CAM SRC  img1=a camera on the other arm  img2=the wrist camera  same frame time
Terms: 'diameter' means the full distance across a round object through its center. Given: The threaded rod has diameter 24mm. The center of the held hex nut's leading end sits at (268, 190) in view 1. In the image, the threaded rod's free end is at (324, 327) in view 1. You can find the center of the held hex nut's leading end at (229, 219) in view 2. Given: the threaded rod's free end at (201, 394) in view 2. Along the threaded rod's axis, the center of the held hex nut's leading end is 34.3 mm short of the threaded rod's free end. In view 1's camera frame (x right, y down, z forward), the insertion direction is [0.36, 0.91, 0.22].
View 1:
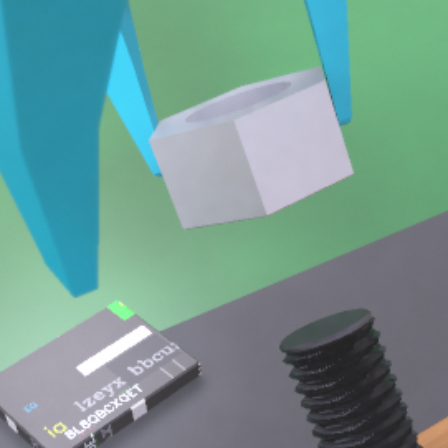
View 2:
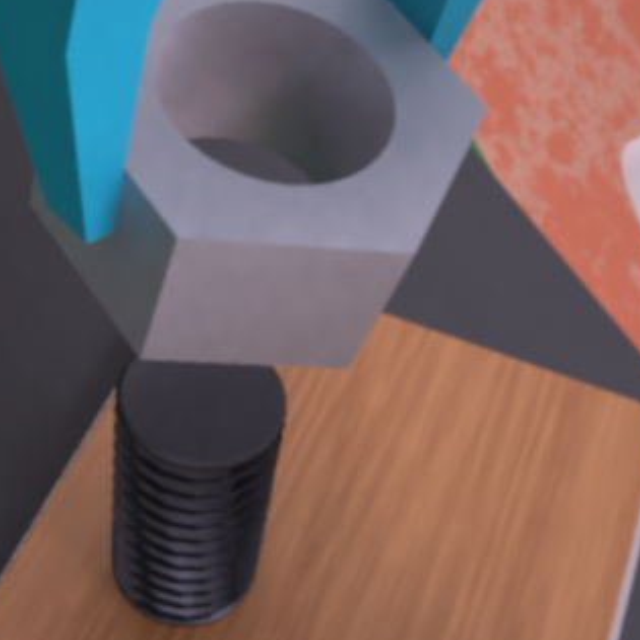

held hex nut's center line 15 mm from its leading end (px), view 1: (246, 125)
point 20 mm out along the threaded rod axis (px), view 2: (212, 293)
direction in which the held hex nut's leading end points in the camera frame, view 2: [-0.19, 0.50, 0.84]
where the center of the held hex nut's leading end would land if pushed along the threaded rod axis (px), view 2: (207, 405)
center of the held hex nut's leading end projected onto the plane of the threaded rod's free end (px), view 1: (322, 329)

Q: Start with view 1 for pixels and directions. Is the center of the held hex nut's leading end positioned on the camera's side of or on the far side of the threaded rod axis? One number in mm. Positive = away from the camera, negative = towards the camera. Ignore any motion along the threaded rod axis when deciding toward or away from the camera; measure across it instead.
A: -2.0

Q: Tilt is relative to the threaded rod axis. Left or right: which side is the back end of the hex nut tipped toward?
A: Right

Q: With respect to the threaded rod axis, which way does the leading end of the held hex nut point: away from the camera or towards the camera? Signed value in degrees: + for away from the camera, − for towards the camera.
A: 10

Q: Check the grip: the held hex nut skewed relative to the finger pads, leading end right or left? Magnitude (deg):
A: 3° right
